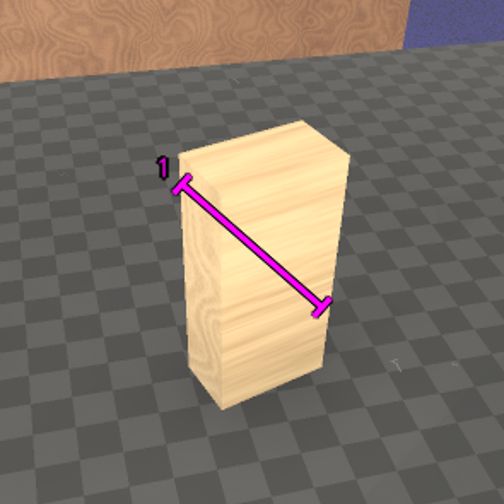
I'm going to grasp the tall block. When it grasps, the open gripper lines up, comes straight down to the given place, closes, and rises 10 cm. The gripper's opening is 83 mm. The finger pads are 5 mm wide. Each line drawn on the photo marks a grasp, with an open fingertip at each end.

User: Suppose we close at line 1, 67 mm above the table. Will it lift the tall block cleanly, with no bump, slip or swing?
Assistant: Yes.
